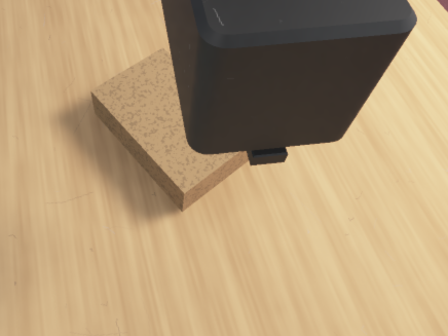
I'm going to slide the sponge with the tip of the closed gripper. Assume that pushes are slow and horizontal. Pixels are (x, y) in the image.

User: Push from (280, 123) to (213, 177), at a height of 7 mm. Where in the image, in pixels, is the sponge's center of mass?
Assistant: (171, 124)

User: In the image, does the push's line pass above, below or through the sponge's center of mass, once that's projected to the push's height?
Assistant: Below it

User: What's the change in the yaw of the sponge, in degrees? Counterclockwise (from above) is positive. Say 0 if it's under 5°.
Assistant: -31
